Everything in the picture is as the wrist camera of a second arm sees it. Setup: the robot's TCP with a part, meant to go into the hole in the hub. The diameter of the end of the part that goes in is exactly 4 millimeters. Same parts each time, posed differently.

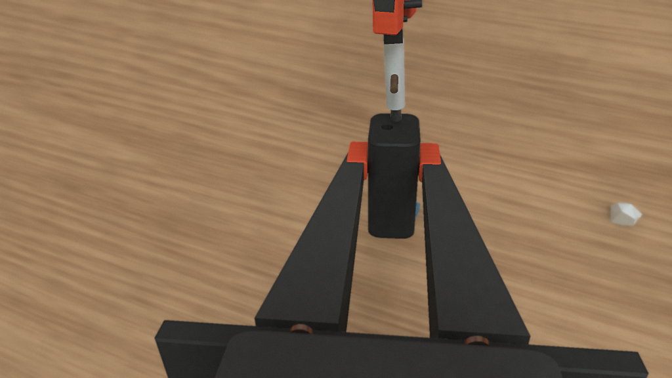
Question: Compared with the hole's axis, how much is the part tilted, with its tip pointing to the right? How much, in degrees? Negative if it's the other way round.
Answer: 3.4
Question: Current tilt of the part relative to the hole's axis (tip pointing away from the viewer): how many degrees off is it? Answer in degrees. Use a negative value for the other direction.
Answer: 7.1
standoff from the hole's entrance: 1.4 mm

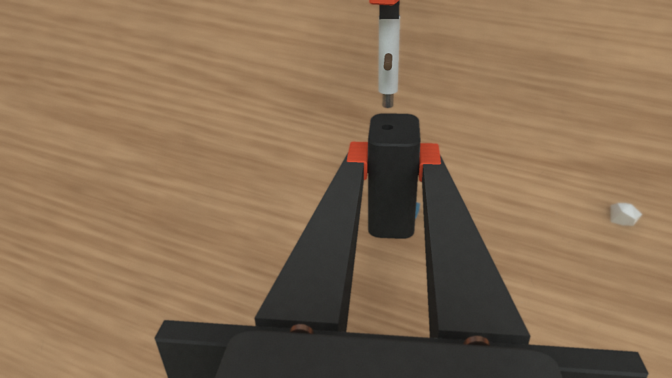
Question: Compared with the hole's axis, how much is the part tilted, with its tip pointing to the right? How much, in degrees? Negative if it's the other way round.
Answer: 0.3
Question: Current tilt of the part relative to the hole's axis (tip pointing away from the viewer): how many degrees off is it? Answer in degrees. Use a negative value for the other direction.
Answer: 1.0
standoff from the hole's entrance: 9.3 mm

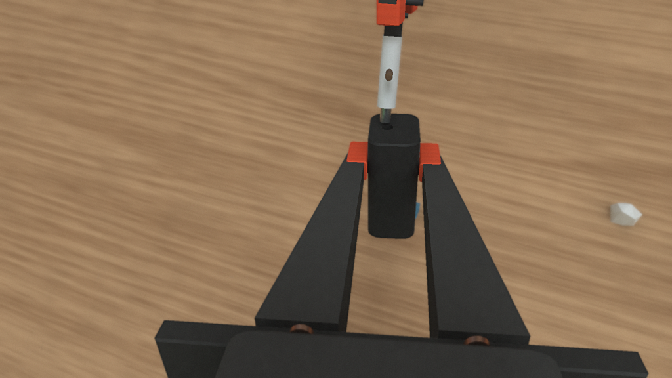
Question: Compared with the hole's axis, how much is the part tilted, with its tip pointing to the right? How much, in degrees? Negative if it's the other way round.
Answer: -3.8
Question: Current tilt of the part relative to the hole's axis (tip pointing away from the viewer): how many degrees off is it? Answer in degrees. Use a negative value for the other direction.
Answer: -10.0
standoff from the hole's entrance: 0.7 mm

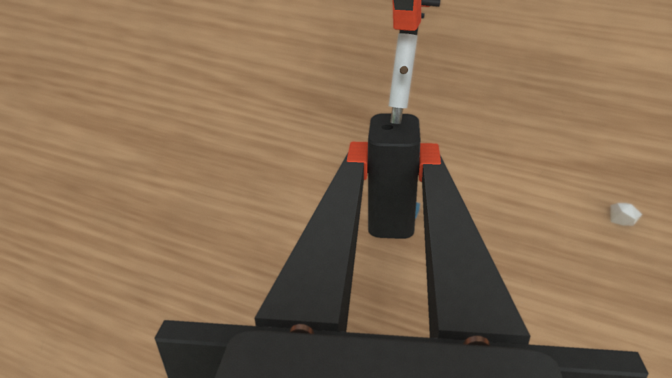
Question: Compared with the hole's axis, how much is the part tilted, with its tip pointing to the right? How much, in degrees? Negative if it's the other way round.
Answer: -6.2
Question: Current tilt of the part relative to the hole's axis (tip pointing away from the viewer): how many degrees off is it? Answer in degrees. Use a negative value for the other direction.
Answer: -20.1
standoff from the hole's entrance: 2.1 mm

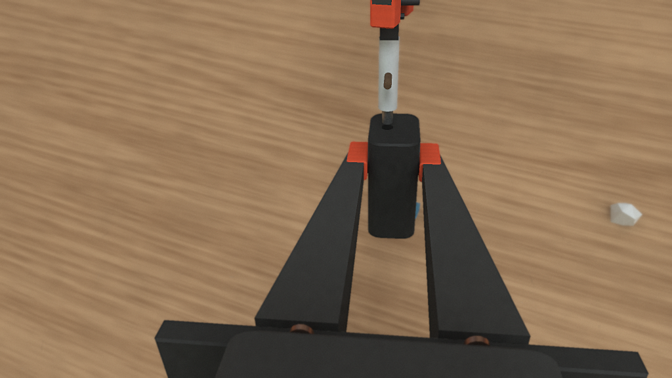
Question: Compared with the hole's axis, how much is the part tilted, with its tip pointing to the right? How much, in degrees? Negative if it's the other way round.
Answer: 0.0
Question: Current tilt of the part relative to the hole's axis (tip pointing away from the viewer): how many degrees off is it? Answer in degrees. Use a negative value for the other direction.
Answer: 0.0
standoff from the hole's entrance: 1.9 mm

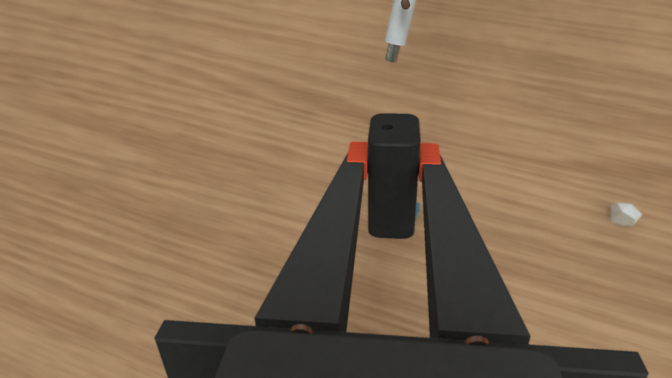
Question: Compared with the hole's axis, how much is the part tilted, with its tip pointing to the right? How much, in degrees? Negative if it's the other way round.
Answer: -12.1
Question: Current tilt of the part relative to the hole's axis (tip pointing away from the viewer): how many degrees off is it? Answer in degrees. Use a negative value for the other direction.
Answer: -8.3
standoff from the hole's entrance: 25.8 mm

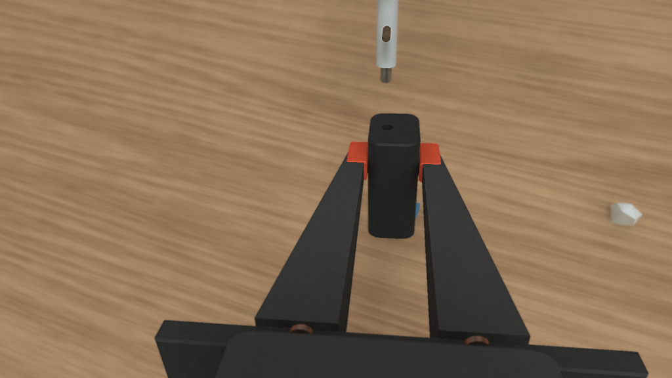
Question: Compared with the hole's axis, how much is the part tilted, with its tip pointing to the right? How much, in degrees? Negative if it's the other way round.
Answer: -0.3
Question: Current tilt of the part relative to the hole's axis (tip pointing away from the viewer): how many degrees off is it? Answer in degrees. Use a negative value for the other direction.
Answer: 0.5
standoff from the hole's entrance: 16.5 mm

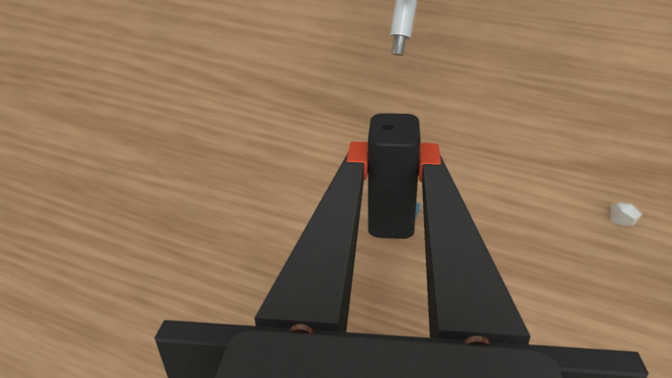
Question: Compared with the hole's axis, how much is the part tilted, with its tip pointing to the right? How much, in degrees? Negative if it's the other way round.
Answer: -8.1
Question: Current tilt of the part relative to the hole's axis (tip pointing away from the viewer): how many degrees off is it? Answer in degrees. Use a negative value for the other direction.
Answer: -27.6
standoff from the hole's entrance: 27.5 mm
